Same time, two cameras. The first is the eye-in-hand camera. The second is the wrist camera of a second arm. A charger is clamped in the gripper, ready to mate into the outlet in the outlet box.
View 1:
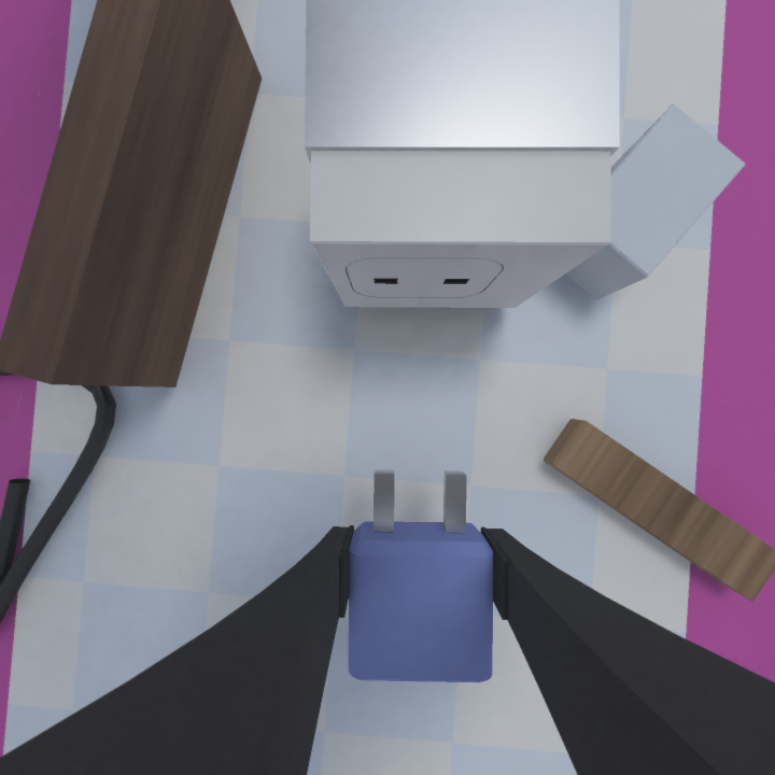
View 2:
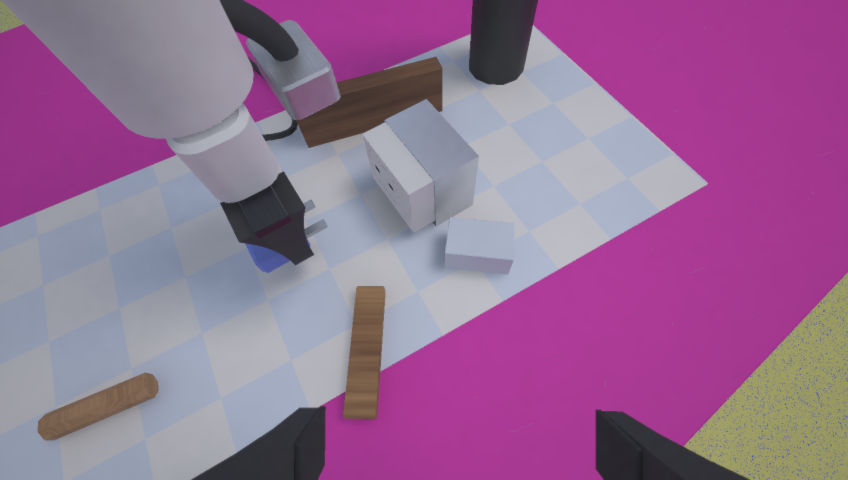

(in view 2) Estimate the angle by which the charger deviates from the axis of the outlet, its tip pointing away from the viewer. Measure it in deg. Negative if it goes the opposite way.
0
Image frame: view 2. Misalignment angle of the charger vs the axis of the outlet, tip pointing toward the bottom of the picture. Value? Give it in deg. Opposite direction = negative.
0
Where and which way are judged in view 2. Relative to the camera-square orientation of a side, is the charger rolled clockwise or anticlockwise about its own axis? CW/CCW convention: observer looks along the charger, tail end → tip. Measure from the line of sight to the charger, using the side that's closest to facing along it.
Anticlockwise
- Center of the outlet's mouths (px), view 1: [420, 281]
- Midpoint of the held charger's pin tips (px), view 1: [419, 471]
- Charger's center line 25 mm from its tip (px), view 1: [418, 551]
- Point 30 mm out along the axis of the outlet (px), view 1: [420, 376]
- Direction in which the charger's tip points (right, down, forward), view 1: [0.01, -1.00, 0.01]
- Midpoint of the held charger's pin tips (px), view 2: [319, 212]
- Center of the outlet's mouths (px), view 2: [384, 177]
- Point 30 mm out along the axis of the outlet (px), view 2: [352, 195]
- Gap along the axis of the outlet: 59.6 mm
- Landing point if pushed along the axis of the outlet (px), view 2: [384, 177]
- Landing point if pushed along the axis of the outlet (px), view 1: [420, 281]
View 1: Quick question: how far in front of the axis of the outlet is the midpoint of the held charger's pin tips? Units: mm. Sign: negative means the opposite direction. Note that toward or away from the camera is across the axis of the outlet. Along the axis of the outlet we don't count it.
-0.2
